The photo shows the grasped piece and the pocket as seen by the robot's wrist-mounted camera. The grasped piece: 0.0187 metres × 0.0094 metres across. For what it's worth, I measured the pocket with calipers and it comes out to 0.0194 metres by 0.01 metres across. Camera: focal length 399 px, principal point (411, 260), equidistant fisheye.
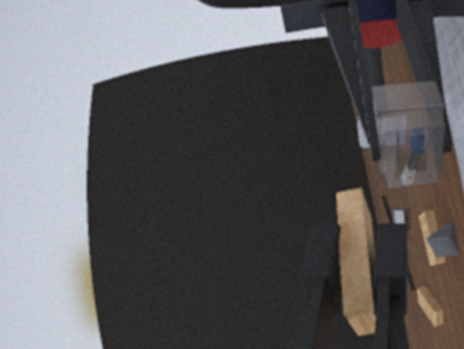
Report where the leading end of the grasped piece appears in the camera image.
(354, 204)
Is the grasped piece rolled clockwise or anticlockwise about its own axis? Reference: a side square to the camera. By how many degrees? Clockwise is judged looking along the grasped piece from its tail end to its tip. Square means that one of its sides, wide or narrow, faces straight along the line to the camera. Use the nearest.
10° anticlockwise
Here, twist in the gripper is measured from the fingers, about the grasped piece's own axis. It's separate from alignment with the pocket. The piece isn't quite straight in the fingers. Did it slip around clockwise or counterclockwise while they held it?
It slipped around counterclockwise, 6 degrees.
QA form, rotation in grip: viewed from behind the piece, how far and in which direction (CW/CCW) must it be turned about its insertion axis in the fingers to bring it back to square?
6° CW
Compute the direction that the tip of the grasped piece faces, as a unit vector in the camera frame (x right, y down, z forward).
[-0.15, -0.85, 0.51]
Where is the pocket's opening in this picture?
(414, 158)
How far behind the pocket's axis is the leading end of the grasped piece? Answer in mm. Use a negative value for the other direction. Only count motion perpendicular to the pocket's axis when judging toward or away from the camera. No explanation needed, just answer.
19
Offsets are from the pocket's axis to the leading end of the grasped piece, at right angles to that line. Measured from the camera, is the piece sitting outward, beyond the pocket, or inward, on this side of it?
Outward
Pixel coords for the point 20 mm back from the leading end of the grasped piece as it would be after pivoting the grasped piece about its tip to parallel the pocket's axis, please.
(359, 248)
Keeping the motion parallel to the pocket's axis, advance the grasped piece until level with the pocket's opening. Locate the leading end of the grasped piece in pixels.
(354, 201)
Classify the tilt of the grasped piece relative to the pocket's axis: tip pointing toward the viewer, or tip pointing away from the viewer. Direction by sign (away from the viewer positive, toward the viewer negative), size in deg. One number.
2
